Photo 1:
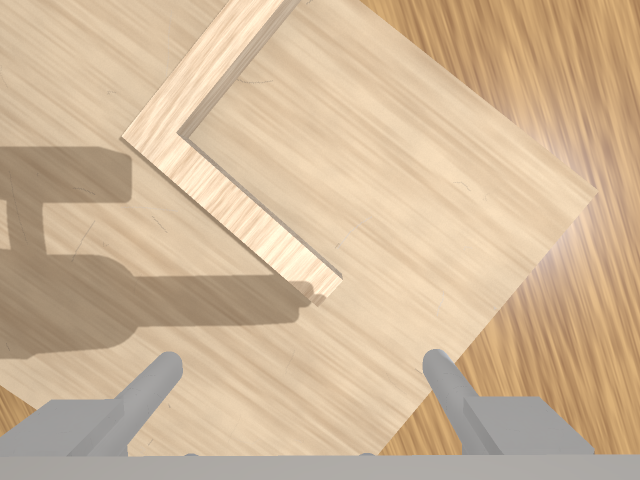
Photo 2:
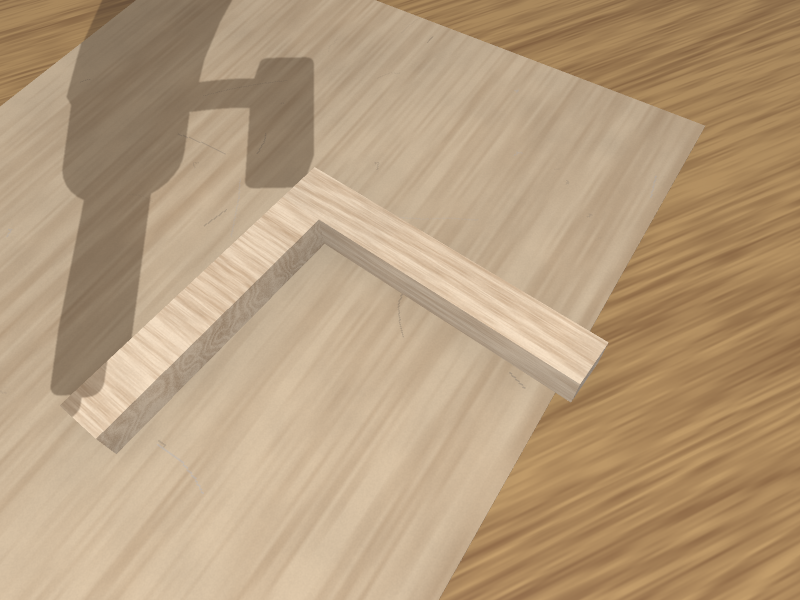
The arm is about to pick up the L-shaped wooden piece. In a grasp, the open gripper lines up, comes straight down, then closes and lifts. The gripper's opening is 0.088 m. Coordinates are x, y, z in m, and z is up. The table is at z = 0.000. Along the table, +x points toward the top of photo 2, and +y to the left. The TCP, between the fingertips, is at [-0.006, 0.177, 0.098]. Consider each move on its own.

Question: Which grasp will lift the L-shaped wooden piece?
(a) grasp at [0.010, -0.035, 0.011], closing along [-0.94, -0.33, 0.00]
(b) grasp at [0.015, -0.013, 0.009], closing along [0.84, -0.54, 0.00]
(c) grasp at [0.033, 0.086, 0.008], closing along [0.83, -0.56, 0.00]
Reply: (b)

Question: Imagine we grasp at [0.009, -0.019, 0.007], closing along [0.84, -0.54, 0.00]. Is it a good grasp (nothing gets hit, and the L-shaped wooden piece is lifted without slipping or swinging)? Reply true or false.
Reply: true

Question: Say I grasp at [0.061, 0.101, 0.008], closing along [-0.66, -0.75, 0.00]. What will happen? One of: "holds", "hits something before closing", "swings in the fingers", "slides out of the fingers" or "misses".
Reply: holds

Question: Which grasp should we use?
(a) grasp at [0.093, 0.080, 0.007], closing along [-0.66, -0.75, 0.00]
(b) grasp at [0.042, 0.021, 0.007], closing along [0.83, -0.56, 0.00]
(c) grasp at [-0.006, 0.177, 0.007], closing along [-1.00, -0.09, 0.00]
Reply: (b)

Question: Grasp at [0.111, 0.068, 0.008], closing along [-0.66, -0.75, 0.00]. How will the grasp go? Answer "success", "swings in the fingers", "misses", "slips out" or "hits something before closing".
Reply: misses

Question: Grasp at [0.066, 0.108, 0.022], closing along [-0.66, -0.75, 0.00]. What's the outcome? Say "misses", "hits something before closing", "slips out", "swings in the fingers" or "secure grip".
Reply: misses
